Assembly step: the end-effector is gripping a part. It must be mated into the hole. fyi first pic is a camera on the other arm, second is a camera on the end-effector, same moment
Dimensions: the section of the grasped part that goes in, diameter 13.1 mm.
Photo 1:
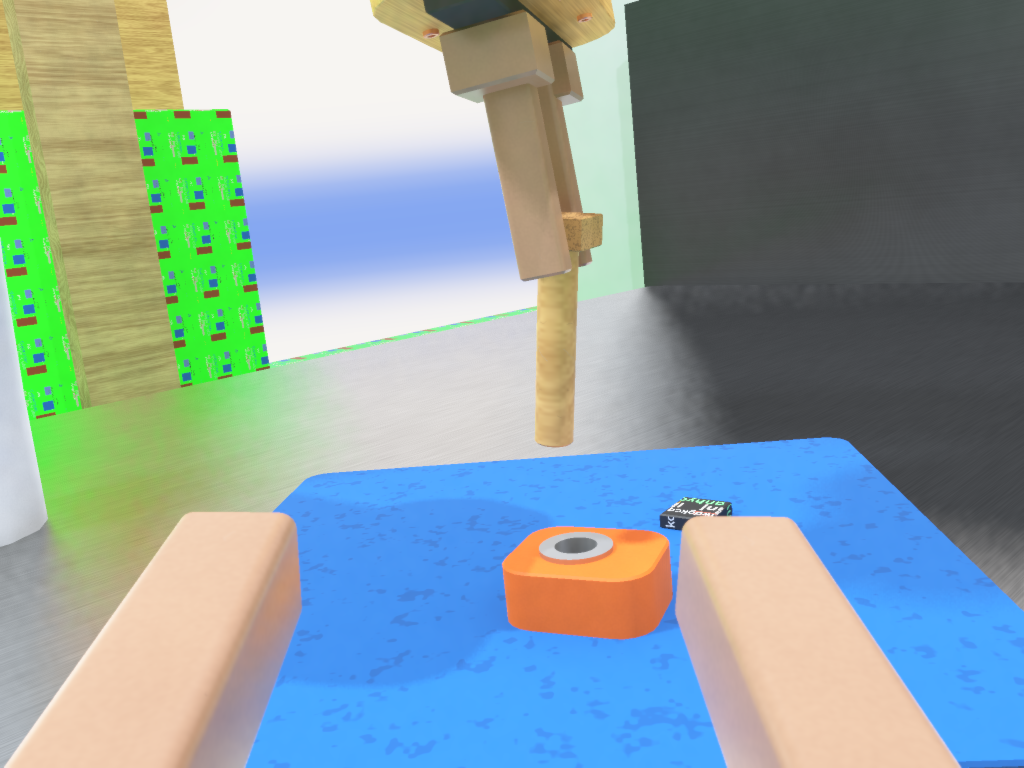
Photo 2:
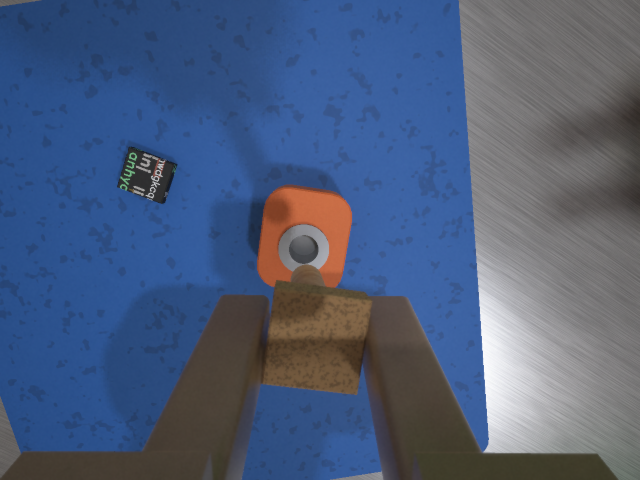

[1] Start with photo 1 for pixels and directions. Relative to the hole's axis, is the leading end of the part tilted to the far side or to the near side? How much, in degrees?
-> far side, 3.1°

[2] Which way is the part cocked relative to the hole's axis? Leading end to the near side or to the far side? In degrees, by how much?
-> far side, 3.1°

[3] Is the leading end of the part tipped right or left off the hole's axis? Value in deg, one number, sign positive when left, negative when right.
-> 6.4

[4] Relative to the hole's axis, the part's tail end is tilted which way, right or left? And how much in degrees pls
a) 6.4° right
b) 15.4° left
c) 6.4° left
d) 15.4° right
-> a

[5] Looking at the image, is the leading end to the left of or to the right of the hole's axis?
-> left

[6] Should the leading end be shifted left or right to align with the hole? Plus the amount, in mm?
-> right, 4 mm
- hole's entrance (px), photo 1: (575, 545)
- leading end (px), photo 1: (554, 441)
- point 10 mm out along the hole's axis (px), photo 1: (573, 517)
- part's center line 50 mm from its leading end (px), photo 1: (557, 295)
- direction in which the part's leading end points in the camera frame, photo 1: [-0.01, 0.97, 0.25]
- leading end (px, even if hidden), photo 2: (306, 279)
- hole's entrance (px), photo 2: (303, 249)
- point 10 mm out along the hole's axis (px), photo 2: (303, 254)
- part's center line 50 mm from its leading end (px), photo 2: (311, 312)
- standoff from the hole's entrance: 38 mm
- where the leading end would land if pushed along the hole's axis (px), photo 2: (306, 257)
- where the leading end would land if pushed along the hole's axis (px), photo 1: (563, 546)

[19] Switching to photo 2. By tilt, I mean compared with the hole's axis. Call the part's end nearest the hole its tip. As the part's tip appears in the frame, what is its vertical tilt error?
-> Tip tilted down

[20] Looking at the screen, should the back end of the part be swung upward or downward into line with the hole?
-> downward
